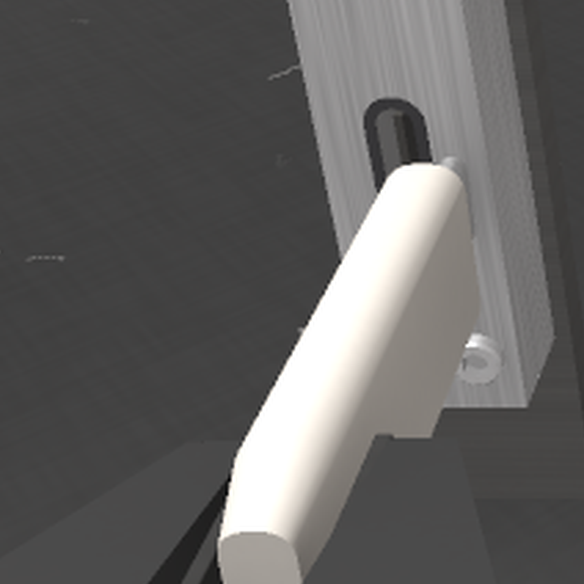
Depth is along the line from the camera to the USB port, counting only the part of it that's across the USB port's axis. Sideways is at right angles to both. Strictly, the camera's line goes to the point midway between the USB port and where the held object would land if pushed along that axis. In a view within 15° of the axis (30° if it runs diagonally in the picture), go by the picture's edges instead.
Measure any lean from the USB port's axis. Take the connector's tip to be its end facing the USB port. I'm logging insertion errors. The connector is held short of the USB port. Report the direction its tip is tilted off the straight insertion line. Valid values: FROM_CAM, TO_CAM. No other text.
FROM_CAM

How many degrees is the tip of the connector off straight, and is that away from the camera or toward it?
2°, away from the camera

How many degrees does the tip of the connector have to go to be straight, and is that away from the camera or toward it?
2°, toward the camera

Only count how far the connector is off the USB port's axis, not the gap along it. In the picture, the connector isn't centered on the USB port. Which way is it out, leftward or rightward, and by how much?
Rightward, 6 mm

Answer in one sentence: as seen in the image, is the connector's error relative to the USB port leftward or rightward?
Its error is rightward.

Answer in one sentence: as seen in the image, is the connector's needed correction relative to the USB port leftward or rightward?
Its needed correction is leftward.

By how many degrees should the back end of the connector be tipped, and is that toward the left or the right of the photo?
2°, toward the left.

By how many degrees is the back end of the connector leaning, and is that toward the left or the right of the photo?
2°, toward the right.

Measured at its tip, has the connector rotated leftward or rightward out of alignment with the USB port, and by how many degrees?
Leftward, 2°
